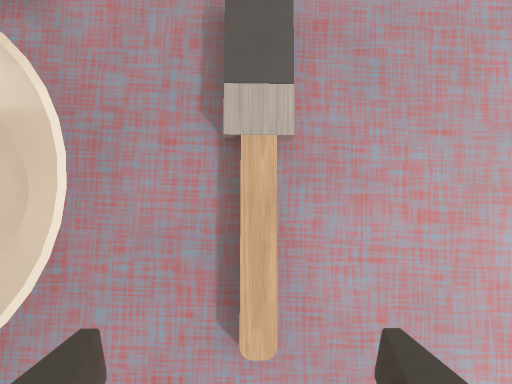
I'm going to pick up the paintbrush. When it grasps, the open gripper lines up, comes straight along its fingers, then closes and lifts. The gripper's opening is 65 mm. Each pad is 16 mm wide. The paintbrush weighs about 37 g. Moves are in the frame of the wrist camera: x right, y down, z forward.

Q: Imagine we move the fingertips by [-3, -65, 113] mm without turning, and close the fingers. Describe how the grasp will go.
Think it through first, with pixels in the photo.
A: Open fingertips: [179, 138] and [308, 139]
Their height above the table: 9 mm
Way in: clear.
The fingers overlap it by 8 mm from their tips.
Width at the pads: 35 mm
Once gripped, the pads press on it head-on.
Weight: about 37 g
Center of mass: [258, 147]
The pads can hold that.
Answer: It's held firmly, and lifts cleanly.
